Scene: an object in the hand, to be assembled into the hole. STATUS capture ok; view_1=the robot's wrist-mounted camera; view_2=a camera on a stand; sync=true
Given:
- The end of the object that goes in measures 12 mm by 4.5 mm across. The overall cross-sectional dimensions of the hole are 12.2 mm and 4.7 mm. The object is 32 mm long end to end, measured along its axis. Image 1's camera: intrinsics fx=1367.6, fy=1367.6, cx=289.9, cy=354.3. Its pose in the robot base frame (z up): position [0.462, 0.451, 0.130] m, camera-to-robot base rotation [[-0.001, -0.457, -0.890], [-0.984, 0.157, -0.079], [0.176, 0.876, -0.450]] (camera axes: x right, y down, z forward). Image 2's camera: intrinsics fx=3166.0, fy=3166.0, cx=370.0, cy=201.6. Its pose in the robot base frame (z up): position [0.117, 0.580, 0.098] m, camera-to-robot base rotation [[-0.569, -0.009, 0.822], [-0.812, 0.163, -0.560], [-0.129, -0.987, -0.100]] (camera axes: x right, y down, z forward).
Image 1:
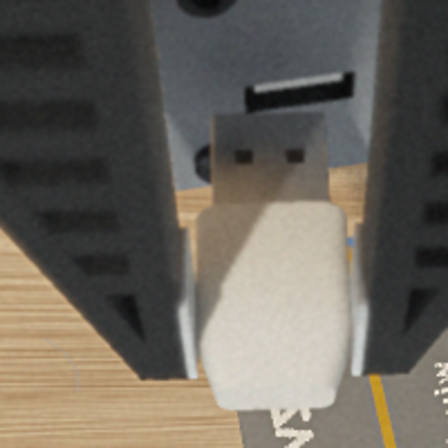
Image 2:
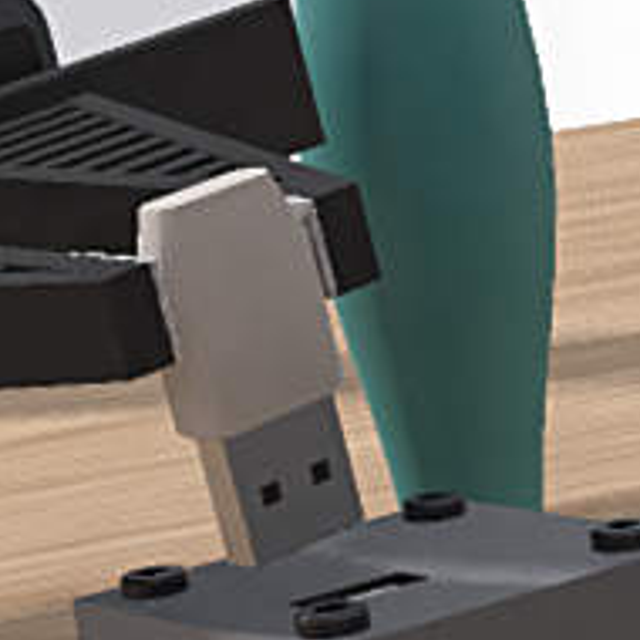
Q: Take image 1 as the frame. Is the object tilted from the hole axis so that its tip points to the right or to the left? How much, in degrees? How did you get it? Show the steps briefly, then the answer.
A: Tip at (268,124)
30 mm back along its center line: (275,379)
If it were straight, that would be at (321,373)
The difference has a component of 46.6 px to the left
At about 10.39 px/mm, that's 46.6 / 10.39 = 4.5 mm
Its tail end leans asin(4.5 / 30) = 9° that way, so its tip points to the right
So: 9° right
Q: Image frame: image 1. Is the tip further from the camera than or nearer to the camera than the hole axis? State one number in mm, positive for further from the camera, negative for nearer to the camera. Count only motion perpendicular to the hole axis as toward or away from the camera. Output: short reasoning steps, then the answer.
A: Image 1: tip at (268,124), hole at (299,92)
Image 2: tip at (297,542), hole at (359,590)
Let g be the gap along the axis, d the offset away from image 1's camera, and s the offset to the right in image 1
s ≈ -4.0 mm
In image 1 it looks 2.5 mm out along the axis: 0.8 g + 0.61 d + 0.01 s = 2.5
In image 2 it looks 4.8 mm out along the axis: 0.98 g - 0.17 d + 0.14 s = 4.8
Solving: g = 5.0 mm, d = -2.5 mm
So: -2.5
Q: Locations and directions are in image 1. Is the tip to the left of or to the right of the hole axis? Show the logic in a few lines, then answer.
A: Tip at (268,124), hole at (299,92)
Gap along the axis ≈ 5.1 mm
Pushed straight in, it lands at (261,86)
Its miss has a component of 36.4 px to the left
Scale that way ≈ 9.22 px/mm
Offset = 36.4 / 9.22 = 3.9 mm
So: left
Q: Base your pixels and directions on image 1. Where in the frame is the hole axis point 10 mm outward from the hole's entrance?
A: (316,167)
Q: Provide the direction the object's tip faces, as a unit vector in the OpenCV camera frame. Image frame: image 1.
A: [-0.03, -0.89, 0.45]
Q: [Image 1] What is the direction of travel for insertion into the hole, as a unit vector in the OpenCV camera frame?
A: [-0.18, -0.88, 0.45]
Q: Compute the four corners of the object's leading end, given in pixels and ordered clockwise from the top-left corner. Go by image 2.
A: (227,565), (338,514), (367,519), (256,571)
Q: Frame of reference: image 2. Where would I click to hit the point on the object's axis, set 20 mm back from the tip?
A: (239,322)
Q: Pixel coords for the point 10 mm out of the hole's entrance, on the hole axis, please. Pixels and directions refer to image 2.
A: (344,477)
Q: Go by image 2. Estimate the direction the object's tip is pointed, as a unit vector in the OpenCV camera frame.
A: [0.24, 0.95, 0.19]
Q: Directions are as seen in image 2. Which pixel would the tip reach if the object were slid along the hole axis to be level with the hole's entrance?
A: (305,599)
